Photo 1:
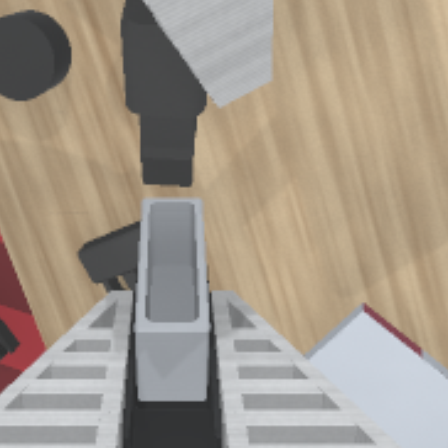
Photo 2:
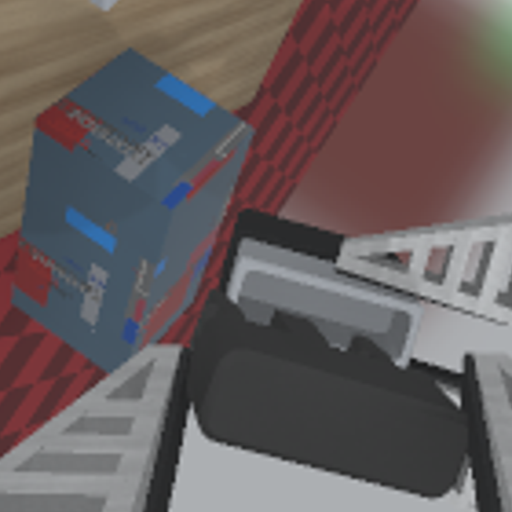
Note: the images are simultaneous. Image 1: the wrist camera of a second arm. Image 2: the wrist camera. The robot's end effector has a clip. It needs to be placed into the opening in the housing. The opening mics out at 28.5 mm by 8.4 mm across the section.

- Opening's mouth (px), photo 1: (172, 255)
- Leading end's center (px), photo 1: (173, 127)
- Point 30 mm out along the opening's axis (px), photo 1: (172, 105)
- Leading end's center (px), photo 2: (282, 338)
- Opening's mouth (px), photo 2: (323, 315)
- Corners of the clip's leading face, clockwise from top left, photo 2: (209, 288), (371, 338), (352, 387), (190, 339)
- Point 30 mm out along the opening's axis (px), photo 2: (338, 373)
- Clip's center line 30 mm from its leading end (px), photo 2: (341, 426)
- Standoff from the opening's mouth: 21.4 mm
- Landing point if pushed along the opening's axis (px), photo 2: (280, 302)
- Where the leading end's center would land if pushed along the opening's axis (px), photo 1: (173, 226)

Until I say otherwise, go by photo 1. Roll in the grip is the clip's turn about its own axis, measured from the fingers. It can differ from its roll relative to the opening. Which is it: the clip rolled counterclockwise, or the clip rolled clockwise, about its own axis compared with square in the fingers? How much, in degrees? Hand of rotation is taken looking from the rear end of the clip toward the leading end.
Clockwise, 20.2 degrees

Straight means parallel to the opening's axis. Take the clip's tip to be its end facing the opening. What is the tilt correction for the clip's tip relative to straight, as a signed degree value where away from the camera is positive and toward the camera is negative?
-11.6°

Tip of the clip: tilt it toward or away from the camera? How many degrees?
Toward, 11.6°

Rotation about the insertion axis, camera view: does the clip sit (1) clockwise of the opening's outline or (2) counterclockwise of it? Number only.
1

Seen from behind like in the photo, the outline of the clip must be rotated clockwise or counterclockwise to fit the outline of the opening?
counterclockwise

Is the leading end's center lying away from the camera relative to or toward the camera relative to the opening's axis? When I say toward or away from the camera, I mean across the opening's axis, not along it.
Away

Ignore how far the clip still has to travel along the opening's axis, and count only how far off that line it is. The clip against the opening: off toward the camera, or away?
away

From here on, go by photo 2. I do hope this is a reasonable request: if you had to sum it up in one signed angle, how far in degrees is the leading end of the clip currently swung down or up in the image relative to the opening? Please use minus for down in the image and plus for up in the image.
+3.2°

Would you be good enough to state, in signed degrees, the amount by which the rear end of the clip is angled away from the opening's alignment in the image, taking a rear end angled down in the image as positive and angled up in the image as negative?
+3.2°

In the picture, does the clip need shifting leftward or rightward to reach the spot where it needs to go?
It needs shifting rightward.

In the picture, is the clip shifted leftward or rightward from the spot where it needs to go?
It's shifted leftward.
